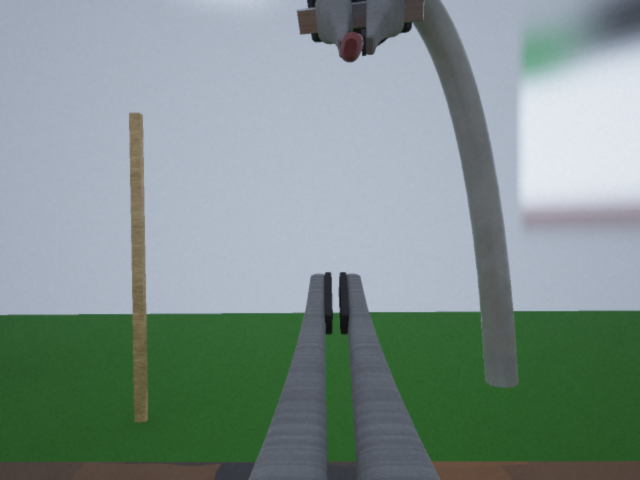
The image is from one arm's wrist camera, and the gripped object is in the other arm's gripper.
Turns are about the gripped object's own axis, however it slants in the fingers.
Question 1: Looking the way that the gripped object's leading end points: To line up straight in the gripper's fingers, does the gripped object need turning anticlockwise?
No
